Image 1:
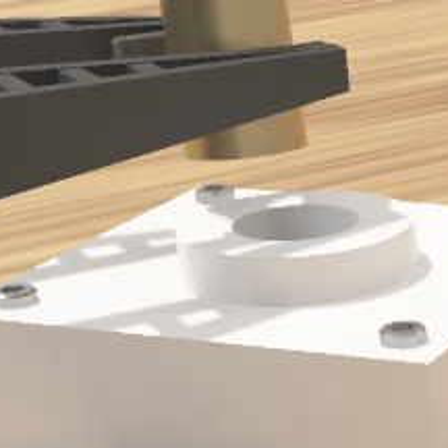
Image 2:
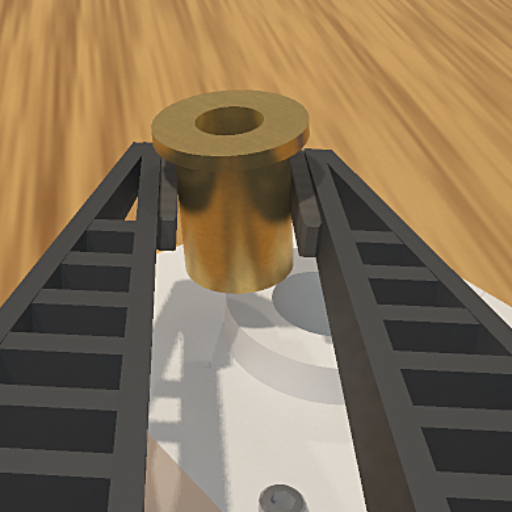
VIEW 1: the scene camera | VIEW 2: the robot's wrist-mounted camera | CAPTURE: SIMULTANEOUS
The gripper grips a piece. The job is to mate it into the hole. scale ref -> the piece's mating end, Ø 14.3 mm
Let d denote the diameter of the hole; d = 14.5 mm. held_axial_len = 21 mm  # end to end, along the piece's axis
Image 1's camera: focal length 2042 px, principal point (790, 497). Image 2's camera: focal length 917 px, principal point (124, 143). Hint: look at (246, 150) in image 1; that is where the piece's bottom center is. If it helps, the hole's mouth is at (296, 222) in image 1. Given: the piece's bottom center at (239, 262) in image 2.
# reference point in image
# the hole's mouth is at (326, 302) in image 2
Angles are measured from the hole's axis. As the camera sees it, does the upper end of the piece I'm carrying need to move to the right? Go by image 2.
Yes
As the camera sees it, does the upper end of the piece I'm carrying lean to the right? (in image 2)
No
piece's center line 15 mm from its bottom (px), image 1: (226, 21)
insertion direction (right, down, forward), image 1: [0.01, 0.91, 0.41]
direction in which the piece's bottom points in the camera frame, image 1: [0.07, 0.95, 0.31]
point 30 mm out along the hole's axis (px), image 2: (354, 98)
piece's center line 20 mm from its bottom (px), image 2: (229, 125)
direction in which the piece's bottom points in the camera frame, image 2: [0.11, 0.90, 0.43]
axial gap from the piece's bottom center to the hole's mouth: 5.9 mm
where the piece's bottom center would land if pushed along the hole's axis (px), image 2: (235, 298)
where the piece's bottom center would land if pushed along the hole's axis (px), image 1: (252, 199)
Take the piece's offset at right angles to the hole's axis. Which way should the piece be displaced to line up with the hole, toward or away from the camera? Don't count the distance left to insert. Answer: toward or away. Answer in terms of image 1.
toward
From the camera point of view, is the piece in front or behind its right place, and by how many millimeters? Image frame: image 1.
Behind, 11.2 mm
